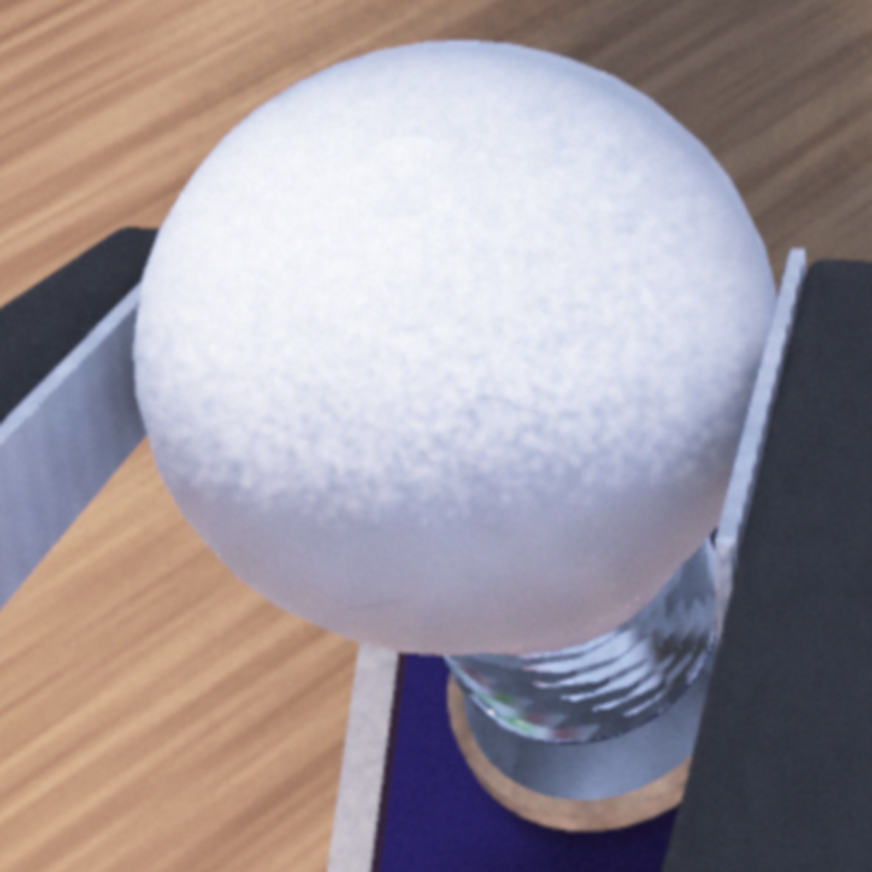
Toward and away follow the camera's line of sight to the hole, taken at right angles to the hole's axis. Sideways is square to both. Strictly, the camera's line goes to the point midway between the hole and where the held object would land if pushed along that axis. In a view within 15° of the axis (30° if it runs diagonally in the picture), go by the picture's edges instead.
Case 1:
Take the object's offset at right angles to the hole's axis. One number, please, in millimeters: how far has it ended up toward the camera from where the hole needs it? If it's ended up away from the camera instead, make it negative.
+1.1 mm
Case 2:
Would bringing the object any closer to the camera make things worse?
Yes
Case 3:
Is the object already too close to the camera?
Yes
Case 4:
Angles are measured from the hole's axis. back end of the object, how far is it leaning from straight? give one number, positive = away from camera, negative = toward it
-5°
